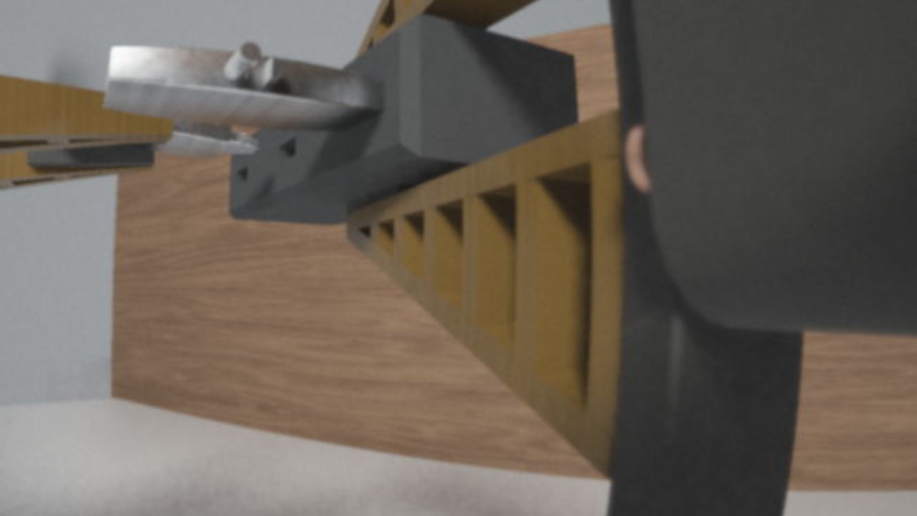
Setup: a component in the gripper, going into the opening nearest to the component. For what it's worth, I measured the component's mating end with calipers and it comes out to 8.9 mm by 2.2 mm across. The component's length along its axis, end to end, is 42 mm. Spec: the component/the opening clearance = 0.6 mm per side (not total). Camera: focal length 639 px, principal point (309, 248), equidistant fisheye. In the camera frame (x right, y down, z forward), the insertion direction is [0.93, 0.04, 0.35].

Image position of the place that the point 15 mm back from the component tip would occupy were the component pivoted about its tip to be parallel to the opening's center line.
(177, 140)

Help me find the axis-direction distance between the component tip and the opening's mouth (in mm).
5.7 mm

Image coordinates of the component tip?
(255, 147)

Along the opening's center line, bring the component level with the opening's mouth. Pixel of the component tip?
(283, 150)

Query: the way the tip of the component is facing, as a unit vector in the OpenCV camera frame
[0.94, 0.16, 0.28]

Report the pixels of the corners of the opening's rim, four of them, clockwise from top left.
(278, 146), (296, 136), (295, 154), (278, 163)

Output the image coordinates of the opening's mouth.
(286, 150)

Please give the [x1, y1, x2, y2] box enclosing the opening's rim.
[278, 136, 296, 163]

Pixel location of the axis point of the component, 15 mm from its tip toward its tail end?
(178, 132)

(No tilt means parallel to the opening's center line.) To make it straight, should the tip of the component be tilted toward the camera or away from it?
The tip should be tilted 5° away from the camera.

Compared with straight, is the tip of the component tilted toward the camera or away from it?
The tip is tilted 5° toward the camera.
